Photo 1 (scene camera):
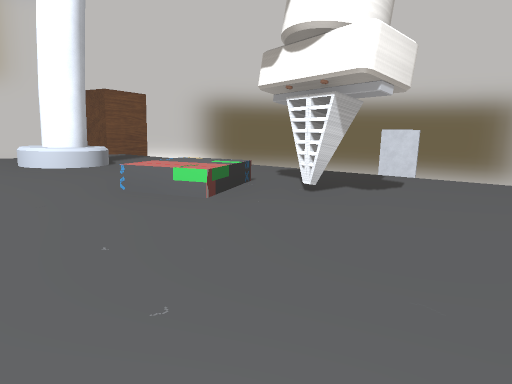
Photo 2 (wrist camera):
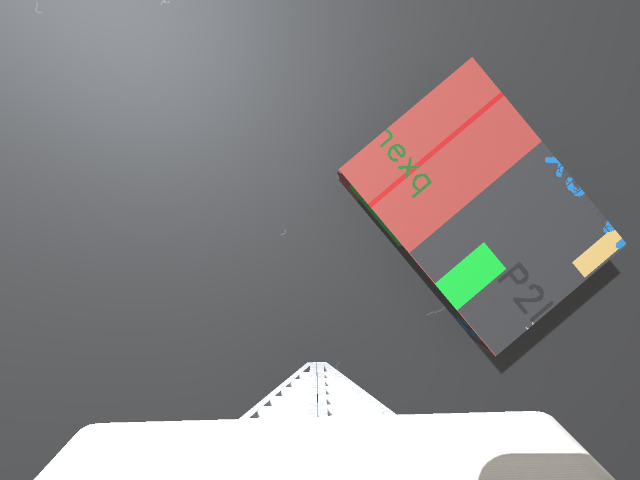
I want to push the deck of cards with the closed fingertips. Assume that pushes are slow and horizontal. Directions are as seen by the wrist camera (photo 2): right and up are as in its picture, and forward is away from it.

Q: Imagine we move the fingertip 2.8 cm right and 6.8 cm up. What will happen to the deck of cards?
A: It slides, and turns clockwise by about 20° (seen from above).
